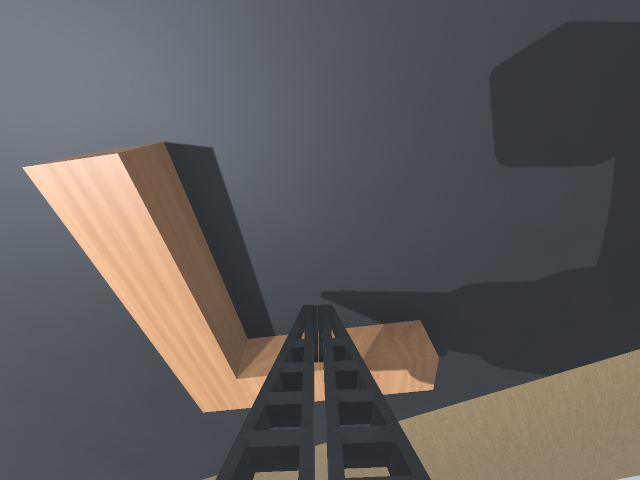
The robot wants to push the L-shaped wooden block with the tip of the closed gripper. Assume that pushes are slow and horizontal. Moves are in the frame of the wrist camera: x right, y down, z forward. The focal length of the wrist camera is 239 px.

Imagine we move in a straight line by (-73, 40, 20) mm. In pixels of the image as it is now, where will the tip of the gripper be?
(184, 369)

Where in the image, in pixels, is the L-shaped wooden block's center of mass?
(258, 333)

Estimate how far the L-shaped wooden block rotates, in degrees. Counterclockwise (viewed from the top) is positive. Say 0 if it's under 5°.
0

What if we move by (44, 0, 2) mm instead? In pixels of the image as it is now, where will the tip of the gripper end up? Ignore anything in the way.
(411, 306)
